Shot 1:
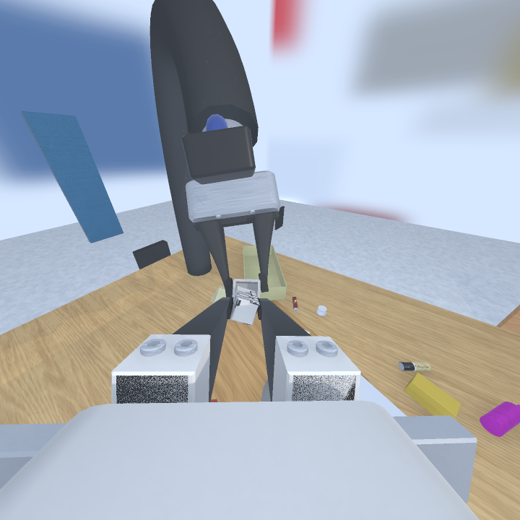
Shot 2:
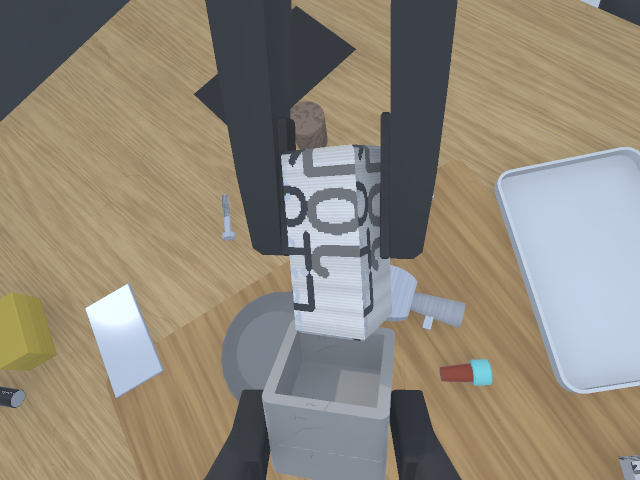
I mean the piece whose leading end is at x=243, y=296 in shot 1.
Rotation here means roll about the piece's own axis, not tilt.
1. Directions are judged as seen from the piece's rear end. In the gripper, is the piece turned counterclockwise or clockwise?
clockwise
